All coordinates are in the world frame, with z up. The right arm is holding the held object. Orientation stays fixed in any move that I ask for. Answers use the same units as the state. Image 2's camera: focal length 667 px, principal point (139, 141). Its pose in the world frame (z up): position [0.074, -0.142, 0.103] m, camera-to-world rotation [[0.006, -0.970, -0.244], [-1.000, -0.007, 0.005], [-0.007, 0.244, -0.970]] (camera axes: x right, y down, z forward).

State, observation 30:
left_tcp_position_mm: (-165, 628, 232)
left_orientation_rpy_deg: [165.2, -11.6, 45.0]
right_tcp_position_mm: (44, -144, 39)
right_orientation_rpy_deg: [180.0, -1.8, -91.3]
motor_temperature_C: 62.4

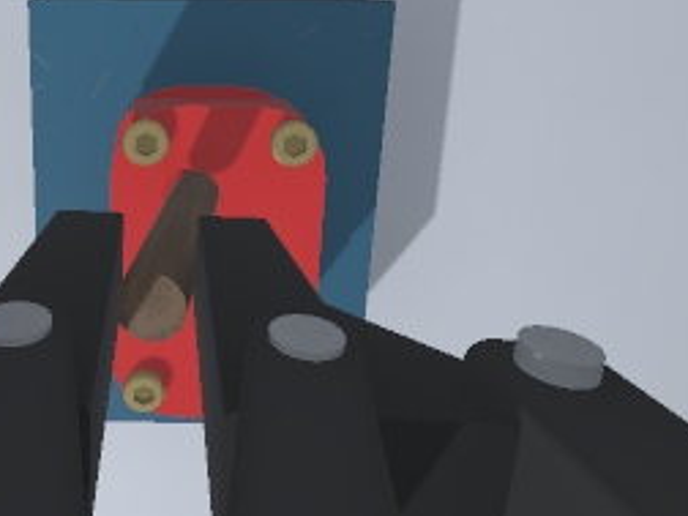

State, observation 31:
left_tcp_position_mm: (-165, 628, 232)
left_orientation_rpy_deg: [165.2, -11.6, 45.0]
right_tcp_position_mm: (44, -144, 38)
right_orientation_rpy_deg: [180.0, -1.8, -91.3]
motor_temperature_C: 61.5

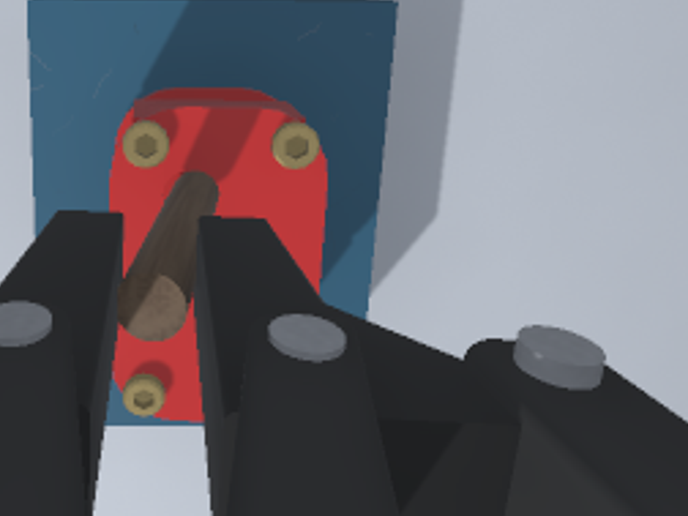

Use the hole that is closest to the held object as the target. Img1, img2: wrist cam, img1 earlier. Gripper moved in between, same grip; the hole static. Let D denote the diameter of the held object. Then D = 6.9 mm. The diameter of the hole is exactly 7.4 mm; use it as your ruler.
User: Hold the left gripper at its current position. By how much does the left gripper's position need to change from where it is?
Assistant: (0, 0, 0)
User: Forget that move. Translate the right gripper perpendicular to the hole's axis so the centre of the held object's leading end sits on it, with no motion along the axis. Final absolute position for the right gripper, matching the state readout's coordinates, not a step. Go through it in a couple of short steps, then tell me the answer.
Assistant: Now at (44, -144, 38)
Move by (-1, 1, 0)
x: 44 - 1 = 43
y: -144 + 1 = -143
z: 38 + 0 = 38
Answer: (43, -143, 38)
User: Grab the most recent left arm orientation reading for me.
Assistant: [165.2, -11.6, 45.0]
